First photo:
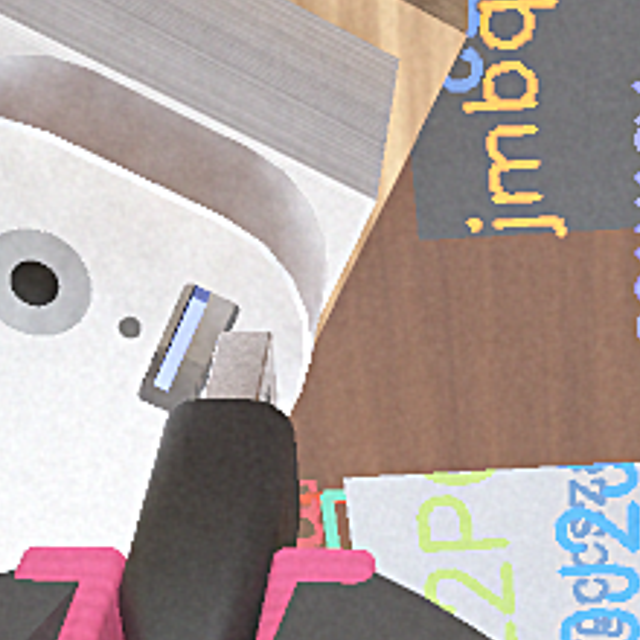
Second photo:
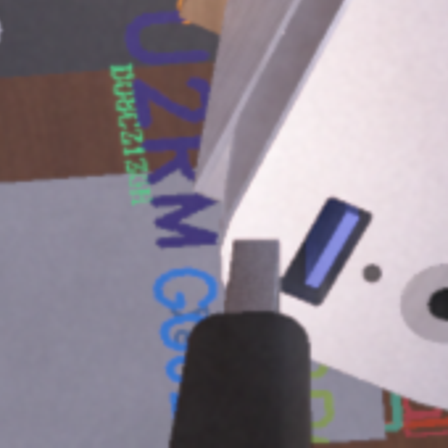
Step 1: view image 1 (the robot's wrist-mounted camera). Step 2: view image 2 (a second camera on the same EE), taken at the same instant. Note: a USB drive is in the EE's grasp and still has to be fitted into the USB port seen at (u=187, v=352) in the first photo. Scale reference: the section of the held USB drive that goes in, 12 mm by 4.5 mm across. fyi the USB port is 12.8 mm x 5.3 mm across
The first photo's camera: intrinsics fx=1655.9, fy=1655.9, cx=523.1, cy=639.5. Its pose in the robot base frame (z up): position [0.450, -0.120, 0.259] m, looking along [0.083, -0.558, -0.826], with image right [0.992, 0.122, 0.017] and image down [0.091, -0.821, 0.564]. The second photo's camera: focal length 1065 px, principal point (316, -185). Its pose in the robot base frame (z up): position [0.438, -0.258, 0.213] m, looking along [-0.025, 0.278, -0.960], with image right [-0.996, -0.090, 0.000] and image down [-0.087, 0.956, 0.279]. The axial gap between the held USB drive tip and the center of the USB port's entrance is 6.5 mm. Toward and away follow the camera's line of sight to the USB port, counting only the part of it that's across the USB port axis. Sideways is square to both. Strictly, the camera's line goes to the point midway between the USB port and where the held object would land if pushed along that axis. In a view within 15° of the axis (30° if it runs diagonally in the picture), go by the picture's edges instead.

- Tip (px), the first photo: (251, 390)
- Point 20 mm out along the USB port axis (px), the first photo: (150, 458)
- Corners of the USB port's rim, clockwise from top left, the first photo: (186, 280), (242, 306), (188, 421), (134, 397)
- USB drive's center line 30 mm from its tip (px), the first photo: (205, 608)
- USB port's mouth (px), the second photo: (324, 252)
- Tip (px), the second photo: (257, 293)
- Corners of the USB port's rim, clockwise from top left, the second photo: (328, 194), (375, 214), (319, 308), (273, 290)
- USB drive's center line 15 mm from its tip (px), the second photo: (247, 407)
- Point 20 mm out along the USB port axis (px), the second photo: (326, 413)
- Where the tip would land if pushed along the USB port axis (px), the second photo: (260, 248)
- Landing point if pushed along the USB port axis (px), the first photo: (260, 359)
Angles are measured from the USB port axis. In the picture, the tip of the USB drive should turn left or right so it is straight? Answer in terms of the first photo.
right
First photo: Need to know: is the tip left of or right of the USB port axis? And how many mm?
Right, 6.2 mm
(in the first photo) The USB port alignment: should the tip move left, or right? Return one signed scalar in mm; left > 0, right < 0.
6.2
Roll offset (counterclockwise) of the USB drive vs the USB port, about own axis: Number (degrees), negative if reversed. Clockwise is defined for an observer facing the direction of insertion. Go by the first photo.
27
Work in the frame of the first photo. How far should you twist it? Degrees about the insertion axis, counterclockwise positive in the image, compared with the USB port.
-27
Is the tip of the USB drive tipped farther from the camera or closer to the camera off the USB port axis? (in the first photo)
Closer
